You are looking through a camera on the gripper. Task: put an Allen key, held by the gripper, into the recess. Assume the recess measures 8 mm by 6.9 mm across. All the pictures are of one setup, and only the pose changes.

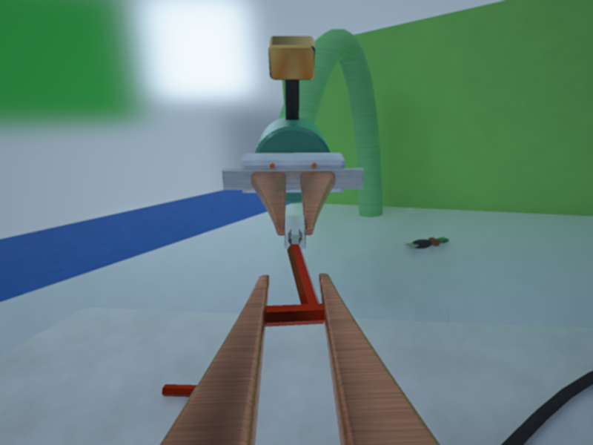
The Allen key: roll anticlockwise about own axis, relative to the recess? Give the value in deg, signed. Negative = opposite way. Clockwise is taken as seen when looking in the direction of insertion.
-4
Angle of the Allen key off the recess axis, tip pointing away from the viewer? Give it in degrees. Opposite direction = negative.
-1
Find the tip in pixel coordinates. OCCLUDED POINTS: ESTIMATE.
(294, 249)
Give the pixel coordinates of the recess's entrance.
(295, 240)
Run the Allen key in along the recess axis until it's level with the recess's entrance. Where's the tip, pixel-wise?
(293, 238)
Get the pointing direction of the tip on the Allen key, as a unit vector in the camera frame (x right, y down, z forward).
[-0.16, -0.39, 0.90]

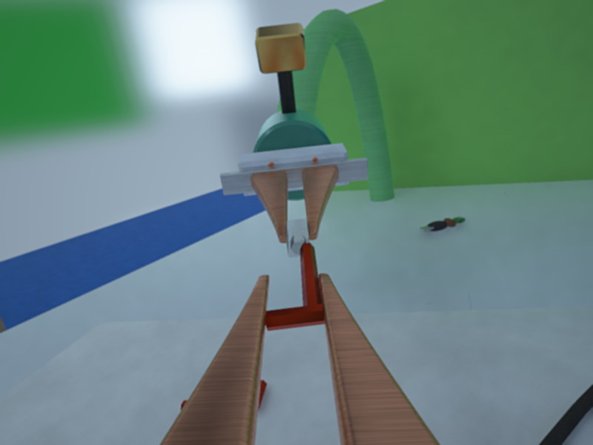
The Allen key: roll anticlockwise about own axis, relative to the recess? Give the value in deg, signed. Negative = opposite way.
1
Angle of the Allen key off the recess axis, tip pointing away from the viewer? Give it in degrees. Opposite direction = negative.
1
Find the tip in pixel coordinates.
(307, 248)
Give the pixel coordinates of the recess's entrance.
(298, 248)
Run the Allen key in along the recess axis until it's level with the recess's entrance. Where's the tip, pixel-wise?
(307, 248)
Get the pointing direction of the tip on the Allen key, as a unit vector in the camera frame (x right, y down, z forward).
[-0.04, -0.41, 0.91]

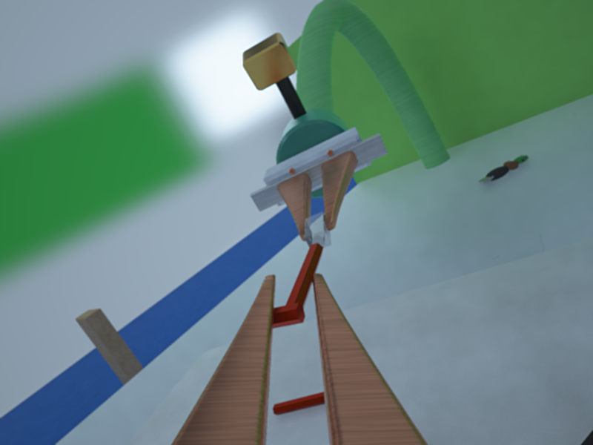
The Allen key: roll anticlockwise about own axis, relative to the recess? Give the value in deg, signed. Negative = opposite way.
-3
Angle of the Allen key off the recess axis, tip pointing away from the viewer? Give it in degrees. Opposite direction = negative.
1
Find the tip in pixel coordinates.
(316, 248)
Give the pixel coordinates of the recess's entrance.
(317, 241)
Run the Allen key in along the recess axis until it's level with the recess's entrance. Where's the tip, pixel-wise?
(316, 239)
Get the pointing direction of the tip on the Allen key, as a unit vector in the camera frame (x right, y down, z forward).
[0.22, -0.41, 0.89]

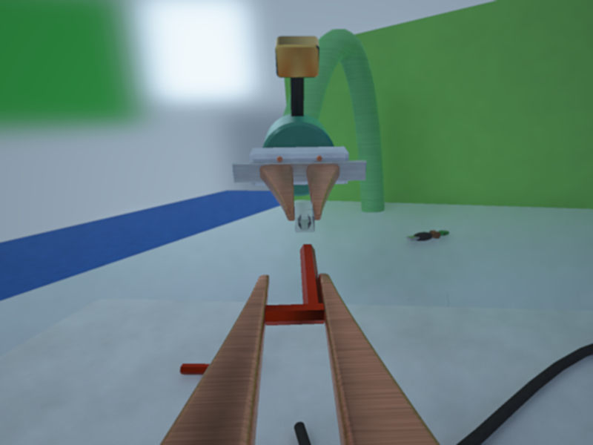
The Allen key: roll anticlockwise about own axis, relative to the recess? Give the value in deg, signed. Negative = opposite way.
0
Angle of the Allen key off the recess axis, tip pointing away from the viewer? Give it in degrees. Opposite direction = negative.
0
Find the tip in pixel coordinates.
(307, 249)
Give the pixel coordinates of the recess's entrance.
(304, 224)
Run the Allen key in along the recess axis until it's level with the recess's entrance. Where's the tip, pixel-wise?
(304, 224)
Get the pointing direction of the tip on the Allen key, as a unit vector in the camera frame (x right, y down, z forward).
[-0.04, -0.39, 0.92]

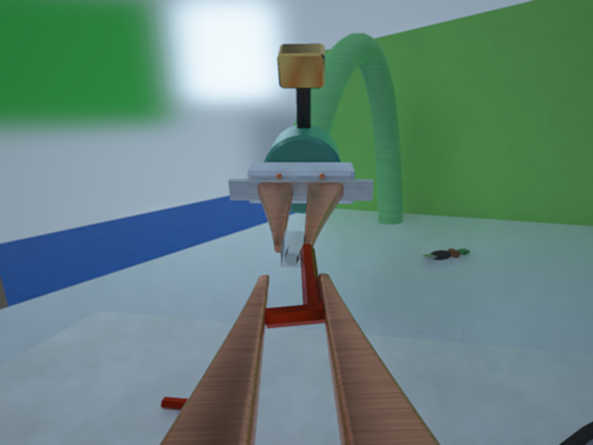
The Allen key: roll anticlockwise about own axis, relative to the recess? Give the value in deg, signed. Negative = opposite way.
4
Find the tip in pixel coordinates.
(307, 249)
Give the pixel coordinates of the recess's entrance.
(291, 259)
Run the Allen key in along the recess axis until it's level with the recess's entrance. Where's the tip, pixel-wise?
(307, 248)
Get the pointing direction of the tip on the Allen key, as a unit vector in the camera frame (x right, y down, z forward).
[-0.04, -0.39, 0.92]

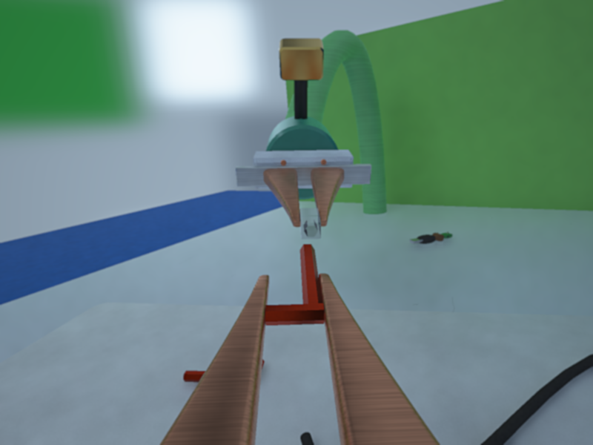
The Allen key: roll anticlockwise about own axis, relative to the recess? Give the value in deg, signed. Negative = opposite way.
0
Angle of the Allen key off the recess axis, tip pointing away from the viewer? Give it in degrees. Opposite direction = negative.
0
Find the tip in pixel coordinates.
(307, 249)
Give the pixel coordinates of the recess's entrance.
(311, 231)
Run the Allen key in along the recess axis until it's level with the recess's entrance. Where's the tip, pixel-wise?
(305, 228)
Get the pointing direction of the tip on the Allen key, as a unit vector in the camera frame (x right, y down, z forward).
[-0.04, -0.39, 0.92]

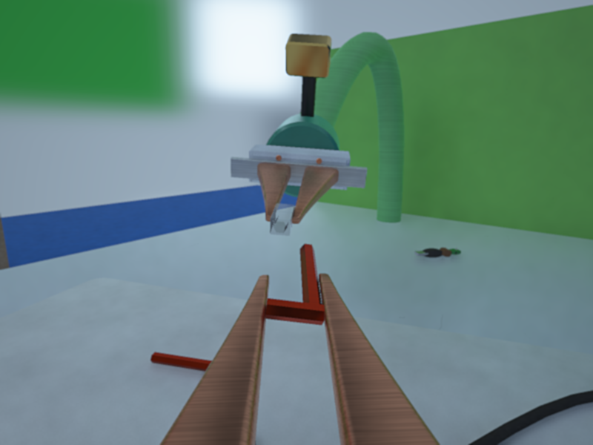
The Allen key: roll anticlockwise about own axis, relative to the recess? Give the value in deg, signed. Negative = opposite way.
-6
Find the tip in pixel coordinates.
(307, 249)
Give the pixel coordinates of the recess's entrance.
(280, 227)
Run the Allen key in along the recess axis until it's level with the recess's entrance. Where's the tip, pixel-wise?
(309, 231)
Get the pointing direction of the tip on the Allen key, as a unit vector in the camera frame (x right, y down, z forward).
[-0.04, -0.39, 0.92]

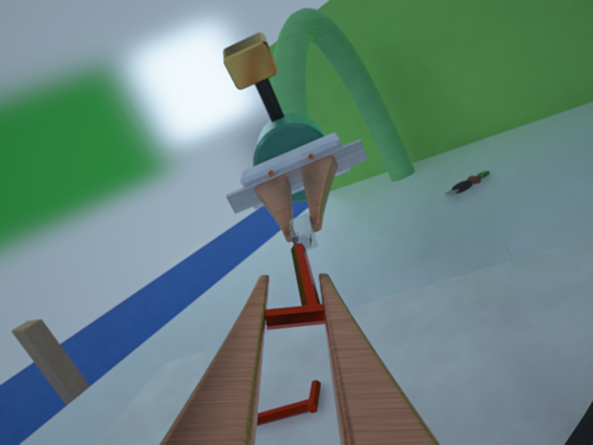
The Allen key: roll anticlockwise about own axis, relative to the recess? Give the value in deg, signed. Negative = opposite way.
-21
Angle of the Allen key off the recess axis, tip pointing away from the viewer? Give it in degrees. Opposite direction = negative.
-1
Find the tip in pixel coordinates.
(298, 248)
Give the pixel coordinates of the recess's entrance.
(304, 242)
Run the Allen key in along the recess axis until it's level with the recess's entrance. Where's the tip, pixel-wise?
(297, 245)
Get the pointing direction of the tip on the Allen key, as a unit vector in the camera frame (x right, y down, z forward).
[-0.13, -0.41, 0.90]
